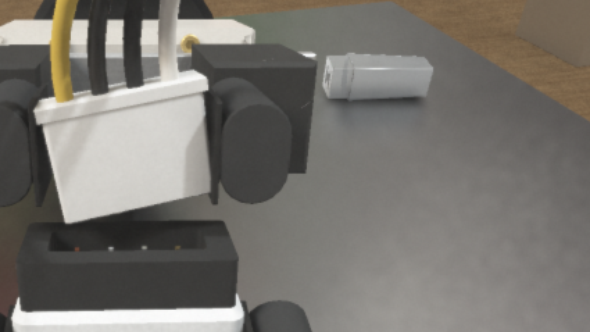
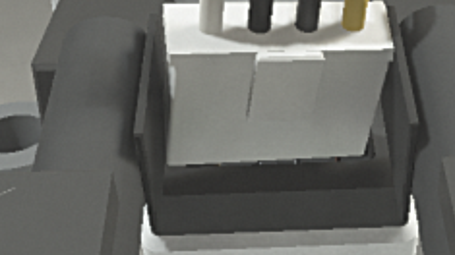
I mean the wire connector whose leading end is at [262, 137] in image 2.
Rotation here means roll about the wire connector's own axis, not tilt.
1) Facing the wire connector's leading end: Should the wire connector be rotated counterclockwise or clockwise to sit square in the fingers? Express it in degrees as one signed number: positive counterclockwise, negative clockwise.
9

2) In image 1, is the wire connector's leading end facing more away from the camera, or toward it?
away

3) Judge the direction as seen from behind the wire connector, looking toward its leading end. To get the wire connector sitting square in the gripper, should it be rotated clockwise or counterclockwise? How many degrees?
9° clockwise

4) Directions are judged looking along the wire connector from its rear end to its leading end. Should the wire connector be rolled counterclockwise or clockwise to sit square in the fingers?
clockwise
